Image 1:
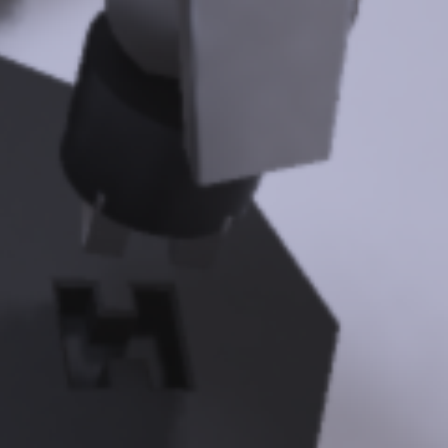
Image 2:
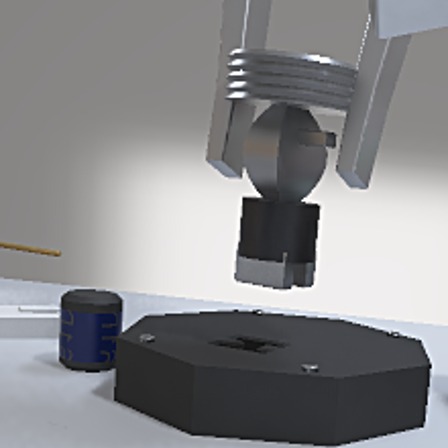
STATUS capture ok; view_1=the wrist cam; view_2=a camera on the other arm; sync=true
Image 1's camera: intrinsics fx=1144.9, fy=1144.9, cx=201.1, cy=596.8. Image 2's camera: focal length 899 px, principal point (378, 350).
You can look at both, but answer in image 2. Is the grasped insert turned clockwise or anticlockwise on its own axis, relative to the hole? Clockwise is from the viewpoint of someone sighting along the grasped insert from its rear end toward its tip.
Clockwise
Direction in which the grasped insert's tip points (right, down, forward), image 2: [-0.12, 0.97, 0.19]
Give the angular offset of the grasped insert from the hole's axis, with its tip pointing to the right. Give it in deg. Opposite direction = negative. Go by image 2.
-1
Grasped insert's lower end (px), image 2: (274, 284)
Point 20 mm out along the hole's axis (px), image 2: (254, 281)
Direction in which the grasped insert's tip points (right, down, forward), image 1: [-0.28, 0.40, 0.87]
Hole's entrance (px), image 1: (123, 334)
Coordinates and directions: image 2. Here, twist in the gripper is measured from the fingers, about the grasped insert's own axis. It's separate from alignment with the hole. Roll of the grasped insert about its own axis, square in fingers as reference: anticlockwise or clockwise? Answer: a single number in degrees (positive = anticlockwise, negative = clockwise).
-10
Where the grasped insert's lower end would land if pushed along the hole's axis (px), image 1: (111, 299)
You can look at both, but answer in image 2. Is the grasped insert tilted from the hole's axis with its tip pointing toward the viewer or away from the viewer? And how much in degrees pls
0°
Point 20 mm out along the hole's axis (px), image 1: (157, 250)
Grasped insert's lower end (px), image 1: (143, 213)
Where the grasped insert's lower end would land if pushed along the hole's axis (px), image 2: (269, 346)
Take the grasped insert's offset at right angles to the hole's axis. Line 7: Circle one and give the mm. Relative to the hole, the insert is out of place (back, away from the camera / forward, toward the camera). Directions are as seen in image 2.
Forward, toward the camera, 2.1 mm
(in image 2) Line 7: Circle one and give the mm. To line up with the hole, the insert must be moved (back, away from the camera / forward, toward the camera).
Back, away from the camera, 2.1 mm
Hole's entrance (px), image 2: (250, 343)
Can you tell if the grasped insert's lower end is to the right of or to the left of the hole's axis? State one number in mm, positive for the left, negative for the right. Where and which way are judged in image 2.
-6.1
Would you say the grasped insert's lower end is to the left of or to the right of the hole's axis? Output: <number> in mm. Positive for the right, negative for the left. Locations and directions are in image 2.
+6.1
